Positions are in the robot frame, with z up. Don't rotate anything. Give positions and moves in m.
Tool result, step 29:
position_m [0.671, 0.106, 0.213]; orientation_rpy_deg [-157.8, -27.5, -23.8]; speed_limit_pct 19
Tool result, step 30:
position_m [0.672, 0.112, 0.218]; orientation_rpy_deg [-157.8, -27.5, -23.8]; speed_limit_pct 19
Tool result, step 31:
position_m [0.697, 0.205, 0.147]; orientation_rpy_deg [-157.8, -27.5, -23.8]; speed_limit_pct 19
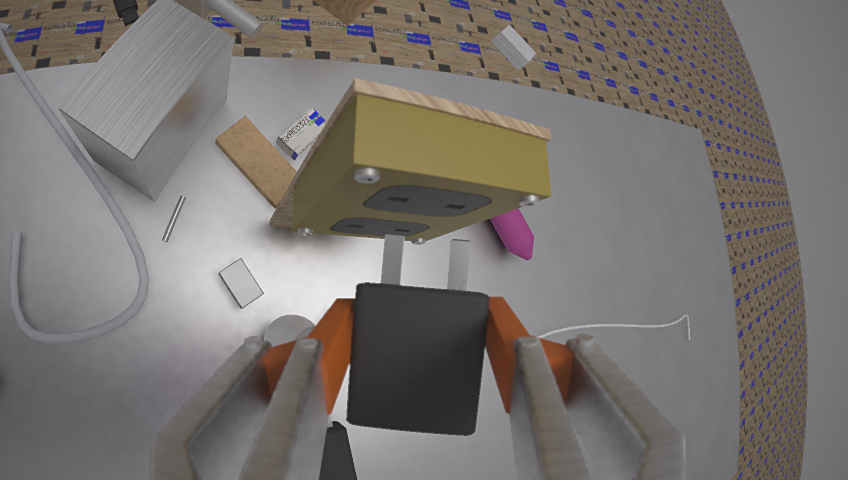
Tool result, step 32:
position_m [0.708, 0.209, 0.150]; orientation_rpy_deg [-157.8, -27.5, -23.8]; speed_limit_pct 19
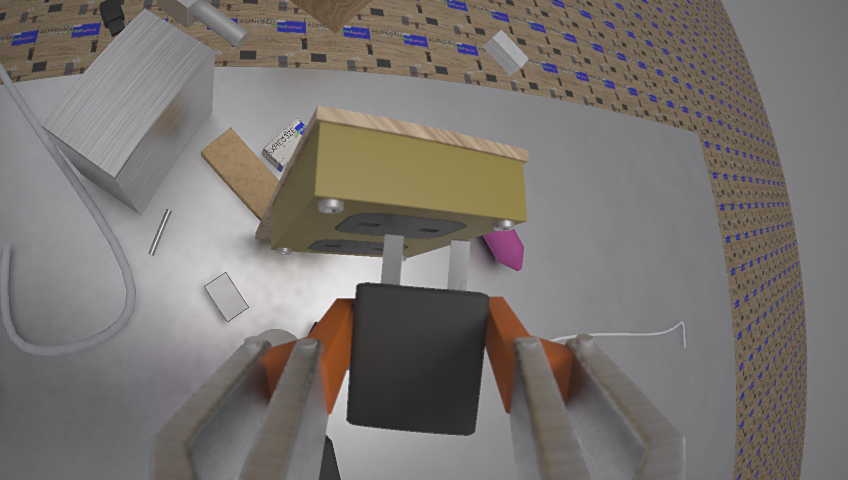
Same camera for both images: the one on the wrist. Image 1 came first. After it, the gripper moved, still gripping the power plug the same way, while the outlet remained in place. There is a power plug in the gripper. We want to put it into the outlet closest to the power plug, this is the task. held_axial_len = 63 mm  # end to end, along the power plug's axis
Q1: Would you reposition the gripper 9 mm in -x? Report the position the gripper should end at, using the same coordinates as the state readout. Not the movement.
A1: [0.699, 0.209, 0.150]
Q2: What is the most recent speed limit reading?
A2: 19%
